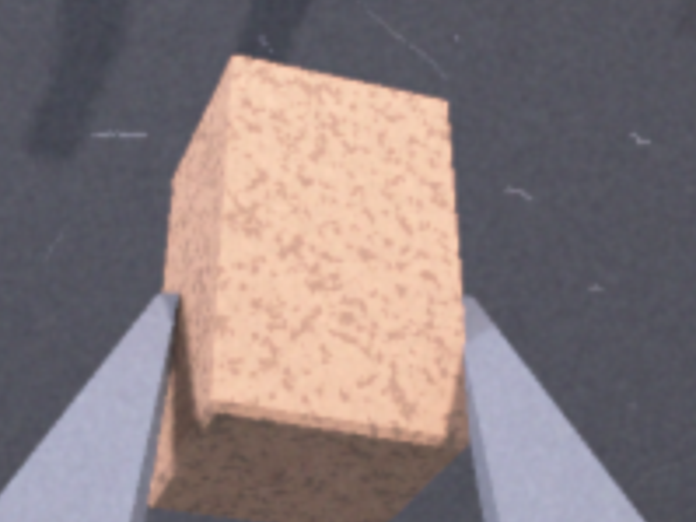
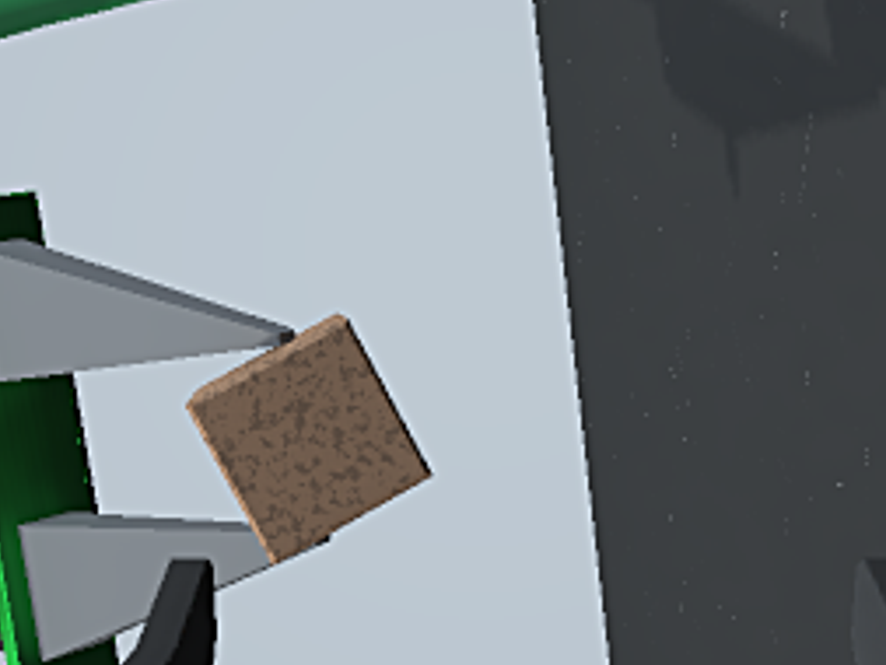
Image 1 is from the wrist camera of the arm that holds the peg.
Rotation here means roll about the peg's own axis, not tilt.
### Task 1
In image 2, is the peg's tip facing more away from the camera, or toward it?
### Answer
Toward
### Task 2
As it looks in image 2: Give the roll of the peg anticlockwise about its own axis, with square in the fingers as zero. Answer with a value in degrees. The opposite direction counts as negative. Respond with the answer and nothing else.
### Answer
18
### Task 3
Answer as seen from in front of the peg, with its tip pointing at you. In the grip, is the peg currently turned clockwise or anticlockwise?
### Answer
Anticlockwise
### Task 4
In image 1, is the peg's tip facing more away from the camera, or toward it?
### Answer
Away
